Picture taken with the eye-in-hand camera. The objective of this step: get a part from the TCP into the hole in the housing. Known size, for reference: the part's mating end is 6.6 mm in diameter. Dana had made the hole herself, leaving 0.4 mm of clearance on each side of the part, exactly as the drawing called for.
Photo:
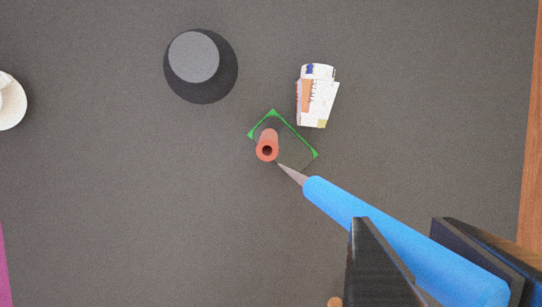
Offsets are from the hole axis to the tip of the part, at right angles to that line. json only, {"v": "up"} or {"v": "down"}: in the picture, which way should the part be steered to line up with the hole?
{"v": "up"}

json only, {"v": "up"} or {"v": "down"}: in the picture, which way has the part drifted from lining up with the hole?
{"v": "down"}

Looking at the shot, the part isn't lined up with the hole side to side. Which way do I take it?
Left

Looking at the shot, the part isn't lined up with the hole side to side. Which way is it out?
Right

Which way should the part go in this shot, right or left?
It should go left.

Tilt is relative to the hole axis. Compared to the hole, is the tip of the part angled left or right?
Left.

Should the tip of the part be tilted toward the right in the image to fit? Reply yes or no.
yes

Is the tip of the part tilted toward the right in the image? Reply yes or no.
no
